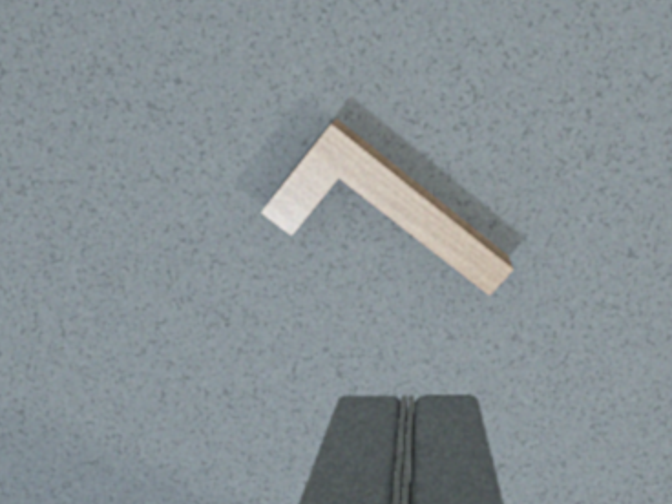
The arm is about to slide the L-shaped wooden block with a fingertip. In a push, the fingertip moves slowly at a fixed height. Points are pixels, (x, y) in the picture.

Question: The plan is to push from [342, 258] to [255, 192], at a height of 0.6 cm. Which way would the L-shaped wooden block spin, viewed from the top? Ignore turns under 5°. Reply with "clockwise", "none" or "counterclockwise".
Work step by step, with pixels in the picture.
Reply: In the picture, it goes mostly left.
The center of mass is at [386, 203].
The push's line passes below the center of mass.
Pushing left, below the center of mass, turns it clockwise.
Answer: clockwise
